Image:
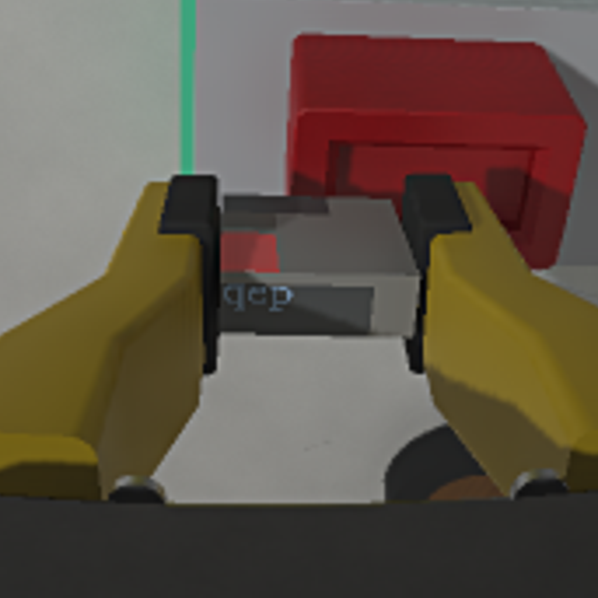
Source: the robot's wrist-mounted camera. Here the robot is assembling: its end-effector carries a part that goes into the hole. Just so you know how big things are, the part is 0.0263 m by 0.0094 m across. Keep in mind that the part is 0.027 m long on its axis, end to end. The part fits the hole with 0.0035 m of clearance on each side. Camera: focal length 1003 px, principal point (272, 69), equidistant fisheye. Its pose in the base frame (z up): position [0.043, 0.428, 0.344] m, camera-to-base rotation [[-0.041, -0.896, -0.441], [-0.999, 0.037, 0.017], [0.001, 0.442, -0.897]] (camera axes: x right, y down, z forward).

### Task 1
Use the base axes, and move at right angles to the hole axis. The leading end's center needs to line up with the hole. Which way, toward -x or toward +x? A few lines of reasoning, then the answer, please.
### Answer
Move to the right ≈ 21.5 mm, along [0.13, -0.99, 0.00]
Move away from the viewer ≈ 5.5 mm, along [-0.99, -0.13, 0.00]
x: 21.5 × 0.13 + 5.5 × -0.99 = -2.7 mm
Answer: -x
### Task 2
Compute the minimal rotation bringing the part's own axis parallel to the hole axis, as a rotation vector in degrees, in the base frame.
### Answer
[-3, -11, 0]
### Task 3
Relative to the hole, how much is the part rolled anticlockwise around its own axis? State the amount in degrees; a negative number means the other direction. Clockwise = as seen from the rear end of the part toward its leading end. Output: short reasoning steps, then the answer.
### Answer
Across its leading end, its midline runs from (220, 221) to (387, 226)
Matched to the hole, that would run from (220, 222) to (387, 225)
So it's rolled about 1° clockwise
Answer: -1
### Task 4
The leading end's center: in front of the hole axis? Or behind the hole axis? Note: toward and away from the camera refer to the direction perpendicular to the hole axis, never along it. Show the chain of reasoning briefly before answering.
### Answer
Leading end at (304, 224), hole at (435, 196)
Gap along the axis ≈ 10.2 mm
Pushed straight in, it lands at (303, 188)
Its miss has a component of 27.7 px toward the viewer
Scale that way ≈ 5.01 px/mm
Offset = 27.7 / 5.01 = 5.5 mm
Answer: in front
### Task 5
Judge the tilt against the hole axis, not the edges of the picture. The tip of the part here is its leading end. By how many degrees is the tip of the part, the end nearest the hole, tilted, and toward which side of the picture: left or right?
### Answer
4° to the left
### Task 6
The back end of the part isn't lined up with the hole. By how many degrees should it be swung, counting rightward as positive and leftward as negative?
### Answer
-4°
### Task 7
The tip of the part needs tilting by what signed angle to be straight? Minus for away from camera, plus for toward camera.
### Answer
+11°
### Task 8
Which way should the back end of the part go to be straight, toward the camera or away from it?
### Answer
Away from the camera, by 11°.
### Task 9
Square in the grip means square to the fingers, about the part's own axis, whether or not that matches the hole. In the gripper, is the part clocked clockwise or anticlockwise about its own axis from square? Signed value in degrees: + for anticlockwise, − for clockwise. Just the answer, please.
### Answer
-3
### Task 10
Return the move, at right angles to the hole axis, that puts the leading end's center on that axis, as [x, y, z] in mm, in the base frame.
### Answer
[-2.6, -22.1, 0.0]
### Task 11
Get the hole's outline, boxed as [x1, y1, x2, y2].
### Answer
[332, 151, 539, 237]
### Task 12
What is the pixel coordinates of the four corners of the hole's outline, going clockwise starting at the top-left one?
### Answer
(340, 151), (539, 156), (522, 237), (332, 234)
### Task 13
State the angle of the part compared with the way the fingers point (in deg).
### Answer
3°
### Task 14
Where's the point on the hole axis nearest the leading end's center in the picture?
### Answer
(444, 231)
